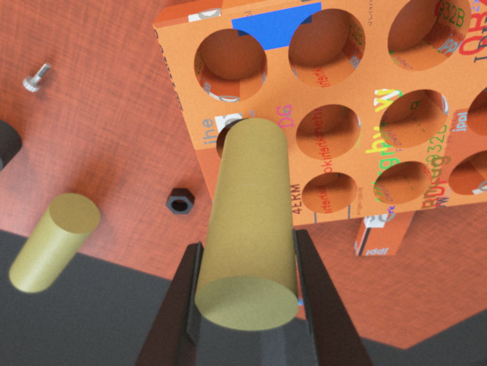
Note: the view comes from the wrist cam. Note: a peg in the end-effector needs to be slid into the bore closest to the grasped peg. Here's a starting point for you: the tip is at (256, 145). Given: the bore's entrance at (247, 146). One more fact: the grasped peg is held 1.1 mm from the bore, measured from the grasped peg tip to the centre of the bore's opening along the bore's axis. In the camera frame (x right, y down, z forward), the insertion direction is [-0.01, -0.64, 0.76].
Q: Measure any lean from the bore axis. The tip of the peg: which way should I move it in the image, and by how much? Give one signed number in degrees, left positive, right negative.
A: 4°

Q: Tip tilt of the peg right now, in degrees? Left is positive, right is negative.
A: -4°

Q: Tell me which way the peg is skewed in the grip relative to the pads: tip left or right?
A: Right

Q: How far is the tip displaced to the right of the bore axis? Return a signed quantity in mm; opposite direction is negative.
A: 4.2

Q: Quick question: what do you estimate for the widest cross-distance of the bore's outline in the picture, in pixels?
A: 62 px

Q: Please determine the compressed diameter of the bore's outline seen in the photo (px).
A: 52 px

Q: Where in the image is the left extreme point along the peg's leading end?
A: (224, 145)

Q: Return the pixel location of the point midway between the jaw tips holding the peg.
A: (248, 242)

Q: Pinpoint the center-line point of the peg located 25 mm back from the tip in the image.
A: (254, 178)

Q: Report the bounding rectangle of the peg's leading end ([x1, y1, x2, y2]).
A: [224, 117, 287, 170]

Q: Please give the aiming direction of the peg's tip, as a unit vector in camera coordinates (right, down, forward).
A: [0.06, -0.65, 0.76]

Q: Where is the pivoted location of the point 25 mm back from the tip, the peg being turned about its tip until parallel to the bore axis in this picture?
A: (257, 178)

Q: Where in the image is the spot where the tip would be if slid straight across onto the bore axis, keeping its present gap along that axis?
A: (247, 147)

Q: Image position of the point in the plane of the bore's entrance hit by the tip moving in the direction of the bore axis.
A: (255, 144)
